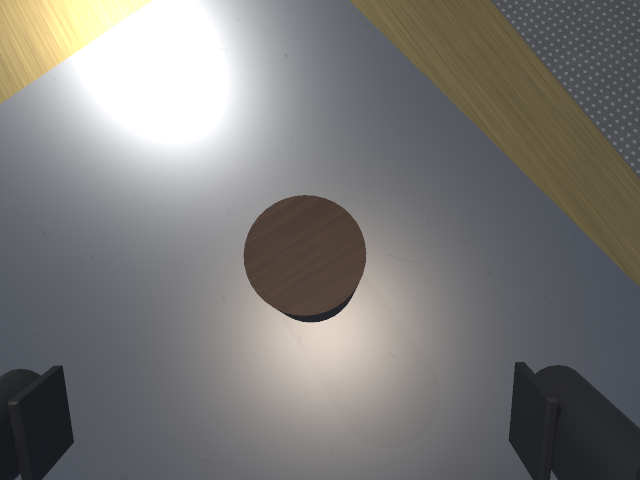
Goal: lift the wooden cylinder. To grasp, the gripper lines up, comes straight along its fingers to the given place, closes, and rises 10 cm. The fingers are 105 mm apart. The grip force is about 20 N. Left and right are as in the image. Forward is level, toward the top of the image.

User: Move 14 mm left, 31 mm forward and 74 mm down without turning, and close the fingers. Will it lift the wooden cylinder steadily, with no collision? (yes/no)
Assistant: yes

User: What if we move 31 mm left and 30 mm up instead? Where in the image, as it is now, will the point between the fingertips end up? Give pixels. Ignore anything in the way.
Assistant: [92, 425]
